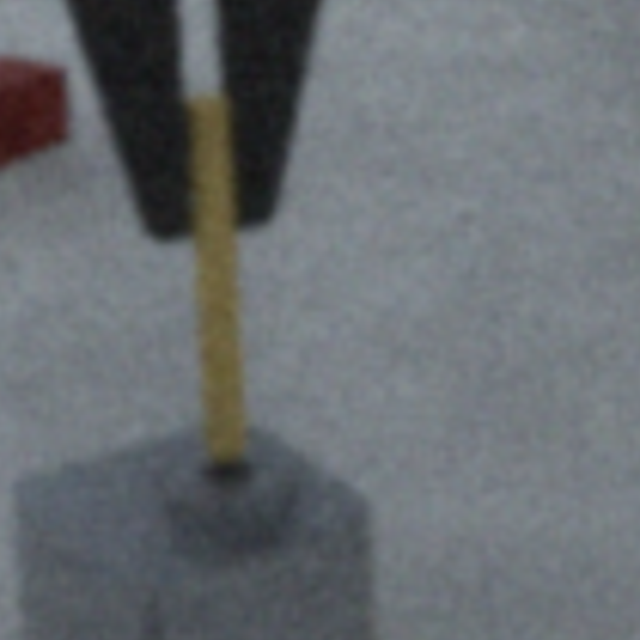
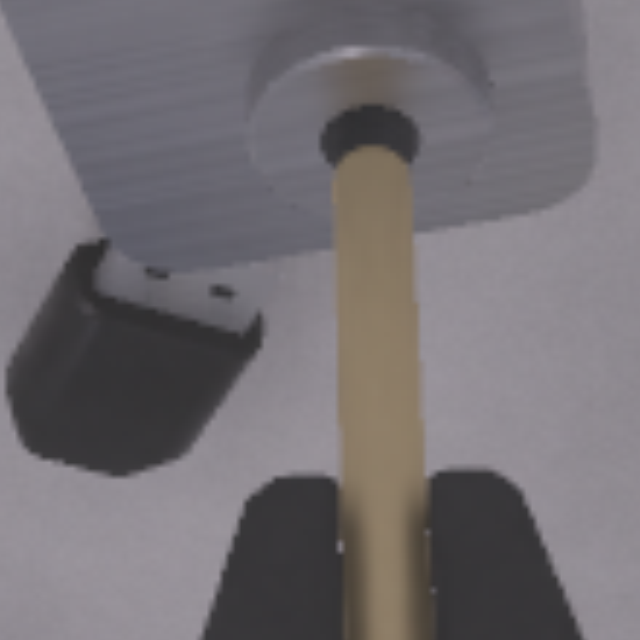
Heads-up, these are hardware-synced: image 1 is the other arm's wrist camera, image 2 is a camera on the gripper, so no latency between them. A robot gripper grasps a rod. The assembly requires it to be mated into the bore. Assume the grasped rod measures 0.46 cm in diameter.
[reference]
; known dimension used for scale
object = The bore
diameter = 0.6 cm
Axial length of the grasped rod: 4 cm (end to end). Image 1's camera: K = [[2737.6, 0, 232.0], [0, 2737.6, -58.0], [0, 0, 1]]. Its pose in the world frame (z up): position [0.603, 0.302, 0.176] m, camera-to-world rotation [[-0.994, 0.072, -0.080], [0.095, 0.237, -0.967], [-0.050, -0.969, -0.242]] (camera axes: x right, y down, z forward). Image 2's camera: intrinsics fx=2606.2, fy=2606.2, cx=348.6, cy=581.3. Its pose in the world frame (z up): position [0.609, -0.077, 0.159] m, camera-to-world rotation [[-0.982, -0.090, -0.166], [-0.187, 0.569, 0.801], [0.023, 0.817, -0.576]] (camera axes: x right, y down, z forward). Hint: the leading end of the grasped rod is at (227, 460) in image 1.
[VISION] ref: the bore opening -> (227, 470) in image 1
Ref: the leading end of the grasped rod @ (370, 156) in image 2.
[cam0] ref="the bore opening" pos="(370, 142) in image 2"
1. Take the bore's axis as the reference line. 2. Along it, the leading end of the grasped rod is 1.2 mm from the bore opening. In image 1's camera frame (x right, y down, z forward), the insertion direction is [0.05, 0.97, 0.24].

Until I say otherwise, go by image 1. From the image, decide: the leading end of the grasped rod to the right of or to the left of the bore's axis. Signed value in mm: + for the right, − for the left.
0
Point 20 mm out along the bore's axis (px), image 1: (217, 296)
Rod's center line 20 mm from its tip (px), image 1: (217, 285)
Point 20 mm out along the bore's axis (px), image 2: (380, 406)
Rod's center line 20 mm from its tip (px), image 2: (381, 423)
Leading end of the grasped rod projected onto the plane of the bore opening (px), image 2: (370, 142)
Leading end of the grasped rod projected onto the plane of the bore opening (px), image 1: (227, 470)
